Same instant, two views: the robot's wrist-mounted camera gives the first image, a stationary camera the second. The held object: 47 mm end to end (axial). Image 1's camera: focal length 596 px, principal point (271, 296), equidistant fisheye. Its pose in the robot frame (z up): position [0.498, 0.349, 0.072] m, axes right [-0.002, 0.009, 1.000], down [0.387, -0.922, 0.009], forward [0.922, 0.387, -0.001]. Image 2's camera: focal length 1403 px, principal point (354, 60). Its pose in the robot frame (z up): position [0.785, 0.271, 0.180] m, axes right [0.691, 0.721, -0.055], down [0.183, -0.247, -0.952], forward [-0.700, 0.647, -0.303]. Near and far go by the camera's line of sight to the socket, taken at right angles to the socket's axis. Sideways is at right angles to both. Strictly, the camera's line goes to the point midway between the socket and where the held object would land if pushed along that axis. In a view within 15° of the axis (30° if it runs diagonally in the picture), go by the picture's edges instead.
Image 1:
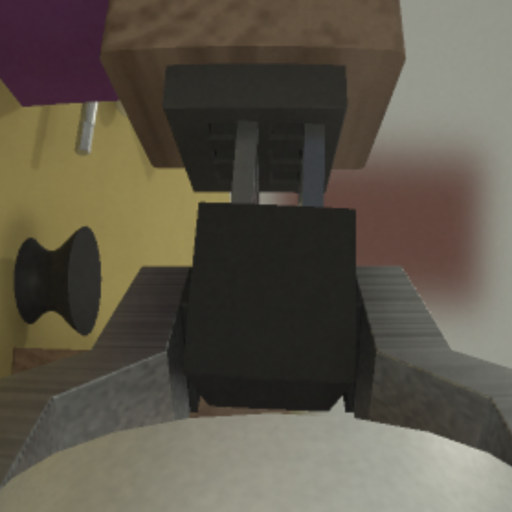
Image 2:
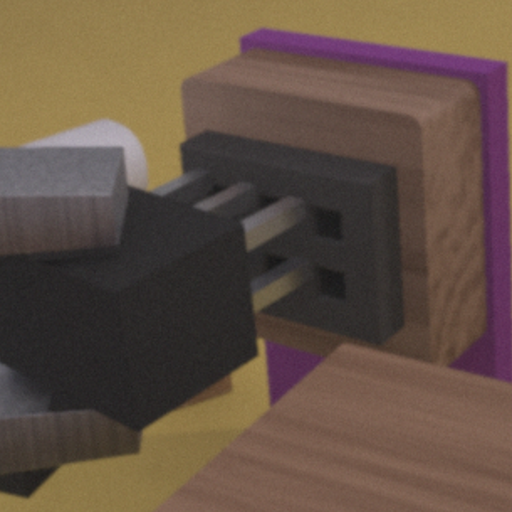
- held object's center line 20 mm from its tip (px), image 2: (173, 264)
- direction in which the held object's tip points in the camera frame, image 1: [0.05, -0.95, 0.30]
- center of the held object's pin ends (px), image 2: (253, 221)
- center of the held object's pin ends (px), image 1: (280, 161)
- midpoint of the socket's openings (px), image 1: (257, 156)
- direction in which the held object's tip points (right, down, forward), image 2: [0.65, -0.30, 0.70]
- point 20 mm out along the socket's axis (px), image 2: (208, 287)
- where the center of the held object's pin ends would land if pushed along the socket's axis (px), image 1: (280, 150)
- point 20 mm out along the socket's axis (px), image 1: (255, 250)
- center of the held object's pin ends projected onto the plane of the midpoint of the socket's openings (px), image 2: (260, 217)
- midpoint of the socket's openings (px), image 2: (275, 243)
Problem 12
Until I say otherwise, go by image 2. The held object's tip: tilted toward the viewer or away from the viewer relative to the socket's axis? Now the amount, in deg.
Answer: 7.4 degrees toward
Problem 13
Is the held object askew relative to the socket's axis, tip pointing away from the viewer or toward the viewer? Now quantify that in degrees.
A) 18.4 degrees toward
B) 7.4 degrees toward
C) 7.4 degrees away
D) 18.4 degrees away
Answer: B
